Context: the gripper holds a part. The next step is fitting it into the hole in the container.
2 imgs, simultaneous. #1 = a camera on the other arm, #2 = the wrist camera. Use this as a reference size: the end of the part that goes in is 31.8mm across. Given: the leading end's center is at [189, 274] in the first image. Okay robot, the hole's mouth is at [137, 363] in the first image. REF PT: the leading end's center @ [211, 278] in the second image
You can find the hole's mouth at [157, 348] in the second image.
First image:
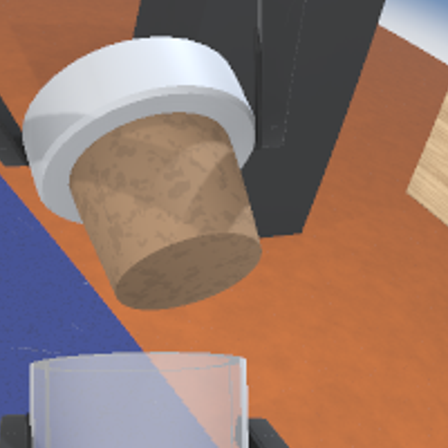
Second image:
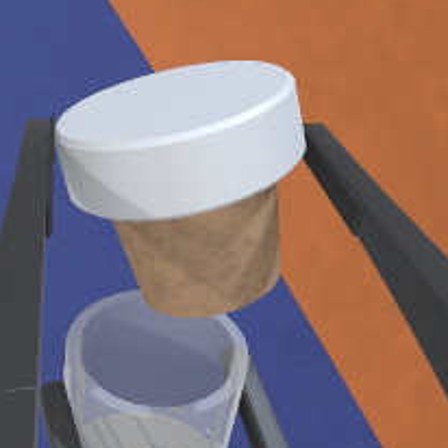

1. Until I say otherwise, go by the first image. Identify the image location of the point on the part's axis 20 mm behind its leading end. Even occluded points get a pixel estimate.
[156, 183]
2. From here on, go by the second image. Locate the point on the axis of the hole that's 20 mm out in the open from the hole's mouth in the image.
[167, 274]
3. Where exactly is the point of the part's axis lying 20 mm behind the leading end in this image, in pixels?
[191, 187]
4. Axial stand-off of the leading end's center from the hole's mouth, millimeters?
16 mm
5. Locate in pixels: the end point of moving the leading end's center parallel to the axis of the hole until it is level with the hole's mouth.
[200, 336]
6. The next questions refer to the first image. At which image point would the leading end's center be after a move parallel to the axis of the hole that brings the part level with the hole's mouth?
[192, 363]
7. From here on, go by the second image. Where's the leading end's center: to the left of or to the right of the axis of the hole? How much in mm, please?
right, 8 mm
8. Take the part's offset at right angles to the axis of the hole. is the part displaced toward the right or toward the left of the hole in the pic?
toward the right
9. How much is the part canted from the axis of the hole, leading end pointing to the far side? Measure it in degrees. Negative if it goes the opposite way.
-8.4
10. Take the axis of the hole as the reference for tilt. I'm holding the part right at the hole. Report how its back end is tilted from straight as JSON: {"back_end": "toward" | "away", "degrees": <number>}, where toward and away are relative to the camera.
{"back_end": "away", "degrees": 8.4}
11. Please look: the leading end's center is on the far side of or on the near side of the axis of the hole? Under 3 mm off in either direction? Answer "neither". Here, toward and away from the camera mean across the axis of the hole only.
far side
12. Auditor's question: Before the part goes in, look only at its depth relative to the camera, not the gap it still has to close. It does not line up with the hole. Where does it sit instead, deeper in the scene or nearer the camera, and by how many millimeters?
Deeper in the scene, 5 mm
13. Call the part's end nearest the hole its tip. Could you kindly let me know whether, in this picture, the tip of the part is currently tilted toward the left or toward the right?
The tip is tilted toward the right.
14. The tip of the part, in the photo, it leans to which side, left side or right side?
right
